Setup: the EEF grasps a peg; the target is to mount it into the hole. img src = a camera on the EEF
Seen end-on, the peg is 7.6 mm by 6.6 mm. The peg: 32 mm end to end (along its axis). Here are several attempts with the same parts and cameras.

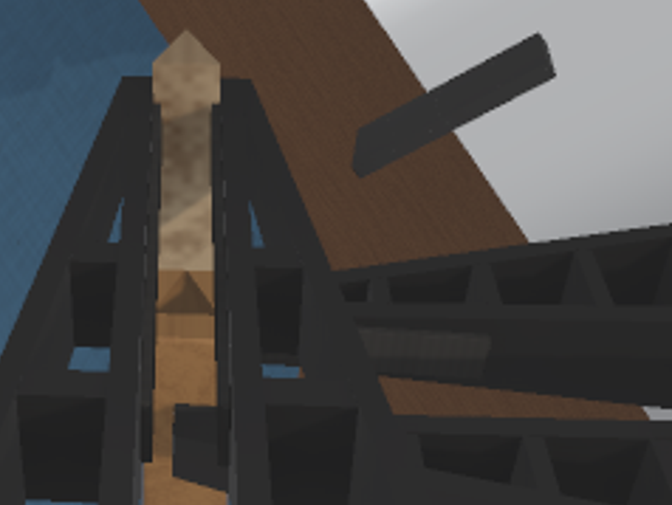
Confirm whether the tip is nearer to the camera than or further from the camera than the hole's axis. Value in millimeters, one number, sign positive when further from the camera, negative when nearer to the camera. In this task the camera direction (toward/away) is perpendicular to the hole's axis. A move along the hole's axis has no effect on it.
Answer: 0
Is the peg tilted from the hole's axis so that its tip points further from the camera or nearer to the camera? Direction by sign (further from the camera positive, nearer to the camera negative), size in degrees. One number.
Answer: 0
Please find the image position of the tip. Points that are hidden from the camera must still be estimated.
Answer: [185, 256]

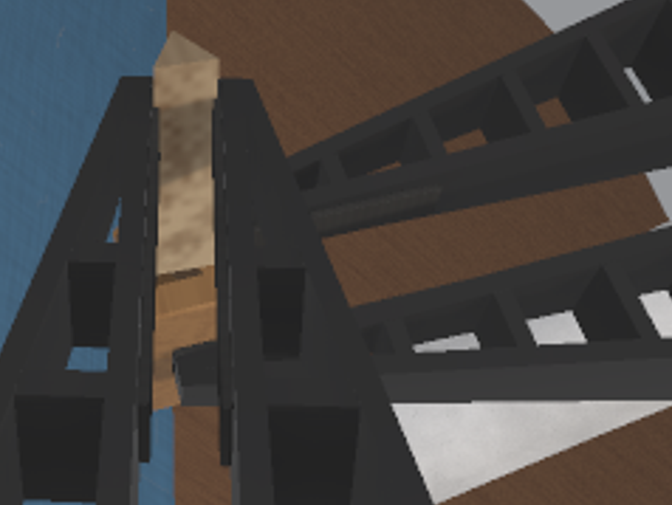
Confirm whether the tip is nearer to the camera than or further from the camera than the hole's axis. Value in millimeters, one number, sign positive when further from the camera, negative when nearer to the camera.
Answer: 0
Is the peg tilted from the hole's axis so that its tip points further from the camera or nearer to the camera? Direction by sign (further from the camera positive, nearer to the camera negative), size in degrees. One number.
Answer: -20
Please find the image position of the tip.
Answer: [180, 256]

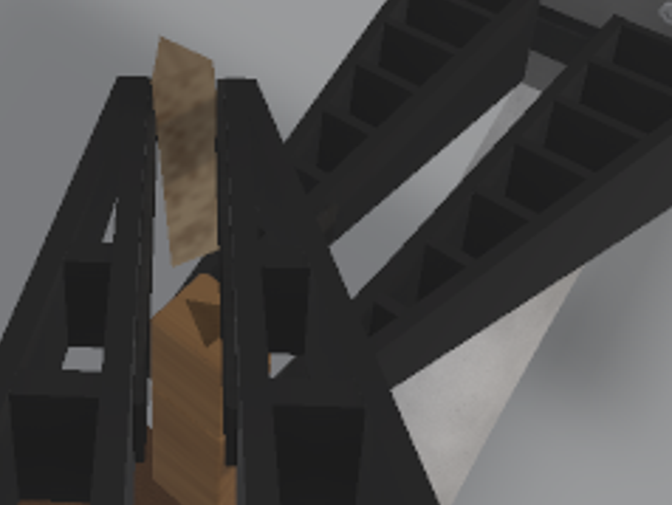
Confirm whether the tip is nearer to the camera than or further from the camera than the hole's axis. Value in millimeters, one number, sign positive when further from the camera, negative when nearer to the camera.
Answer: -3
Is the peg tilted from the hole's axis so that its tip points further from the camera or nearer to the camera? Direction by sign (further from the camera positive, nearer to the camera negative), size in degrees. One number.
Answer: 5
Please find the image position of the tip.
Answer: [192, 244]

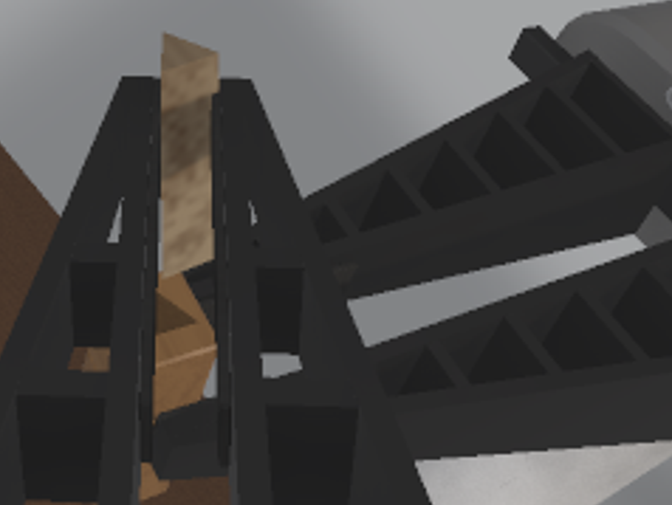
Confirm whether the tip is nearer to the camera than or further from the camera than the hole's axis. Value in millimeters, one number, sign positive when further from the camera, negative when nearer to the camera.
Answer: 0
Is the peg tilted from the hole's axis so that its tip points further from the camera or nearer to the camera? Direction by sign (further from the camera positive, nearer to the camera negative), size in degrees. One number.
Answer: -1
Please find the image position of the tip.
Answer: [180, 256]

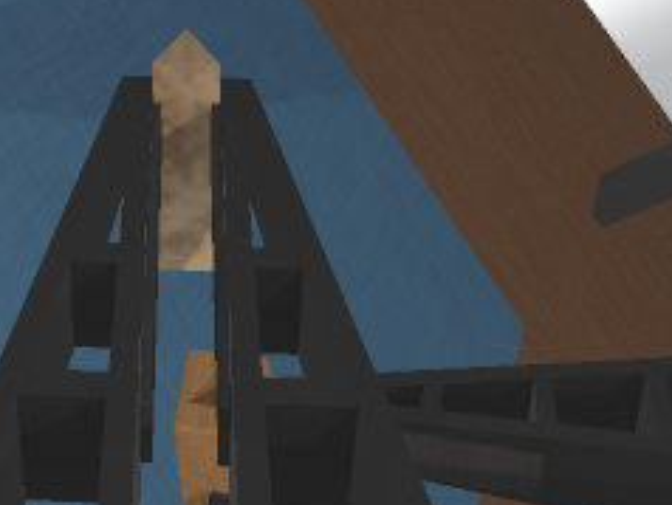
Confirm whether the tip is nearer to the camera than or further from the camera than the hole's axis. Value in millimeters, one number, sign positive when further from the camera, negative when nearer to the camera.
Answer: 0
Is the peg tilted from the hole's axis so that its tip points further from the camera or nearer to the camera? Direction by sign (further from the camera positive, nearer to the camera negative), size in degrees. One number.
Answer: 2
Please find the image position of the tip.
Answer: [185, 256]

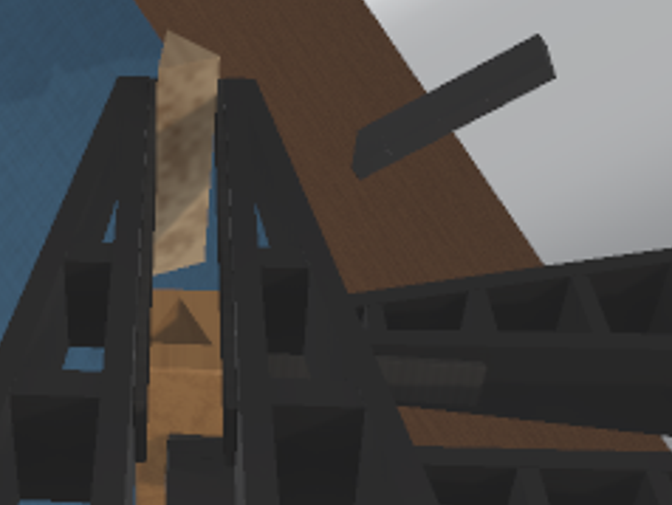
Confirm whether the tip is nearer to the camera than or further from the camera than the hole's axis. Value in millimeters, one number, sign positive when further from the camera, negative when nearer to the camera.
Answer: 2
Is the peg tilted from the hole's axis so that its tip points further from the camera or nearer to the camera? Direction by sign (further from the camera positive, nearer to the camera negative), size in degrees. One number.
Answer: 0
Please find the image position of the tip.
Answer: [169, 256]

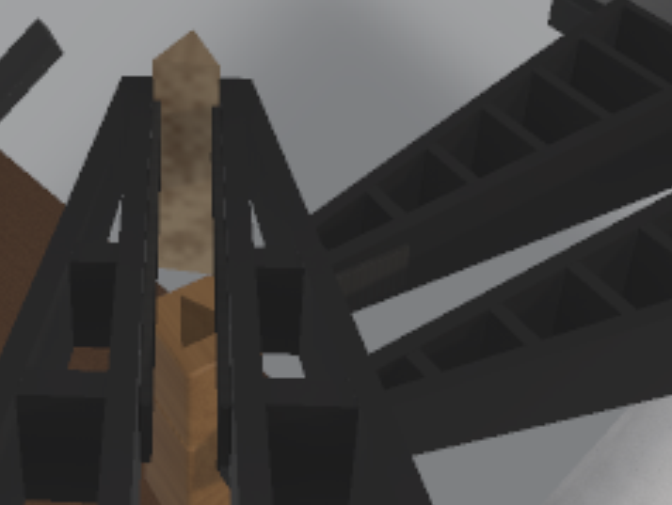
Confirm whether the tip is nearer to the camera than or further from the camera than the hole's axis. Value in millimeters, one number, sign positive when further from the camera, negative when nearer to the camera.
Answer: 1
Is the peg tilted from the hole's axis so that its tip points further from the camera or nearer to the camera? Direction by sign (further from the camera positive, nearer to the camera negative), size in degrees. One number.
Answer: 0
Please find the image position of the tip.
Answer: [189, 258]

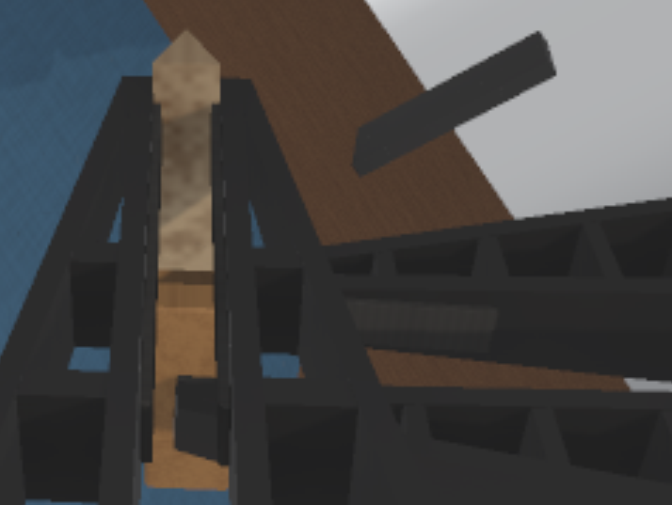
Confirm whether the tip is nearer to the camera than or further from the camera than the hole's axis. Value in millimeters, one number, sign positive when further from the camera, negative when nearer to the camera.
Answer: 0
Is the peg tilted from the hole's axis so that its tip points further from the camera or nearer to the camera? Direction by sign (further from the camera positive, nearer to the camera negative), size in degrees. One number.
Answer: 0
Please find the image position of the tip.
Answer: [185, 256]
